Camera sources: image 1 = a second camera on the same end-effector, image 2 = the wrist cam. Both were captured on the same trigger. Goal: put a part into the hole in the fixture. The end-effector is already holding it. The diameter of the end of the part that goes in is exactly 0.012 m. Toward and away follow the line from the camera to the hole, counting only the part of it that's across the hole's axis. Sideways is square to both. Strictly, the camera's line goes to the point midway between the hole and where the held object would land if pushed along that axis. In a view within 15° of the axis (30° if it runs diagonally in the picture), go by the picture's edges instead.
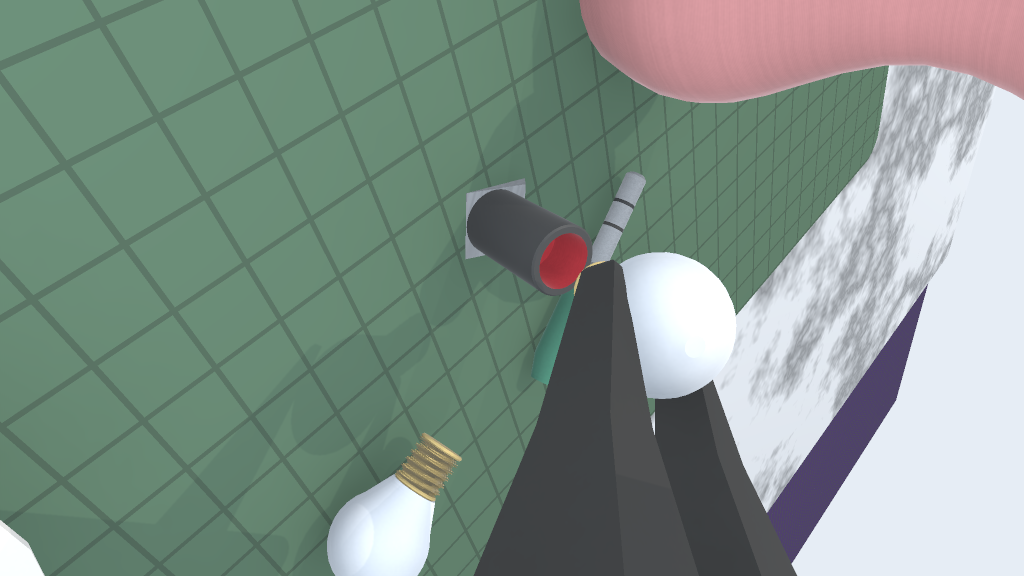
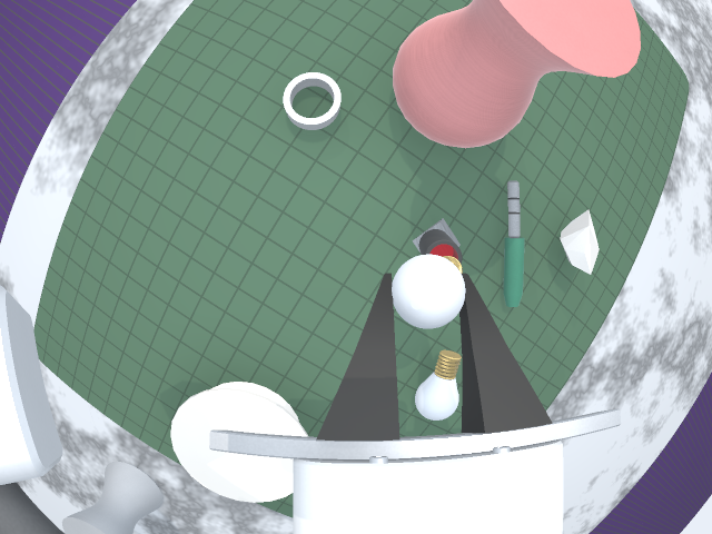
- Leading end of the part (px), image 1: (600, 289)
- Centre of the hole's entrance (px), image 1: (563, 261)
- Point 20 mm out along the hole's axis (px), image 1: (626, 298)
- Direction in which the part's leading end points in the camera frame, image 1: [-0.23, -0.22, 0.95]
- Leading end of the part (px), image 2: (448, 270)
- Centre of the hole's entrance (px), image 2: (443, 258)
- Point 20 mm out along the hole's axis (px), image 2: (451, 272)
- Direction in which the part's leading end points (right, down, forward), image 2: [0.47, -0.27, 0.84]
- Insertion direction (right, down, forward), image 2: [0.09, -0.29, 0.95]
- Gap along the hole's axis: 13.1 mm
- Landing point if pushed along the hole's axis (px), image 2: (443, 261)
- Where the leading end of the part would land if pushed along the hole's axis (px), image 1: (561, 265)

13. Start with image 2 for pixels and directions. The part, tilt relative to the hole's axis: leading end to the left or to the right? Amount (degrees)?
Right, 20 deg

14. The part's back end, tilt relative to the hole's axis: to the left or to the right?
Left

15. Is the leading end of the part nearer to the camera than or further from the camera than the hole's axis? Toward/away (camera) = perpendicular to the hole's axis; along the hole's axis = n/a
Further

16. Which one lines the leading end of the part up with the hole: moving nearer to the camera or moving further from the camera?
Nearer
